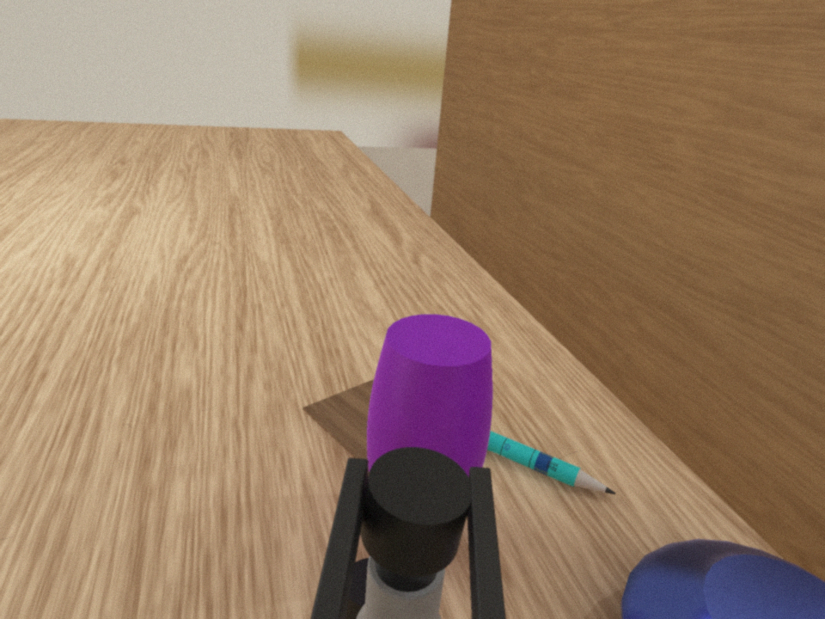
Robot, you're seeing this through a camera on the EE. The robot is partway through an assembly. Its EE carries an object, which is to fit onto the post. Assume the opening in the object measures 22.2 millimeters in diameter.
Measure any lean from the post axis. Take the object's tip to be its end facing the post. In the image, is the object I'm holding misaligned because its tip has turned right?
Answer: No
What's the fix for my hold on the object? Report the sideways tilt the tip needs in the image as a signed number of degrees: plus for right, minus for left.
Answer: 4.0°
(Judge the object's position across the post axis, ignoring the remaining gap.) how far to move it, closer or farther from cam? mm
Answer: farther, 1.3 mm
